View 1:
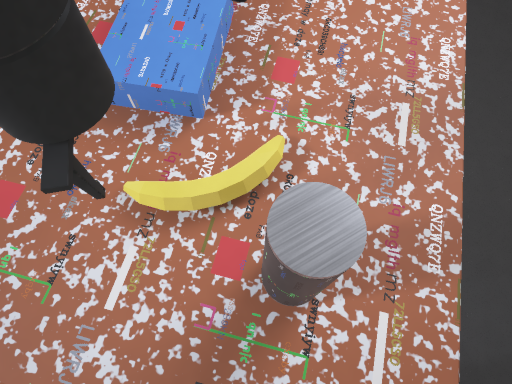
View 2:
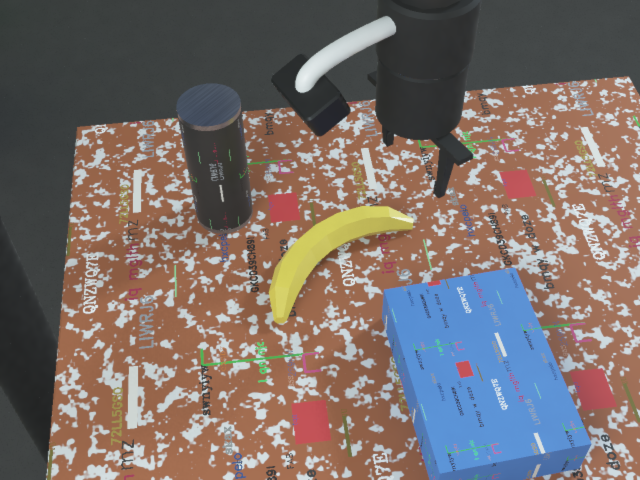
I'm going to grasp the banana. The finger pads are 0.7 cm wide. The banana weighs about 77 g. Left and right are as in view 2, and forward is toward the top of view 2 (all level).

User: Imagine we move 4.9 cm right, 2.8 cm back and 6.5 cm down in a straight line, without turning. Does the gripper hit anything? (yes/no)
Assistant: no
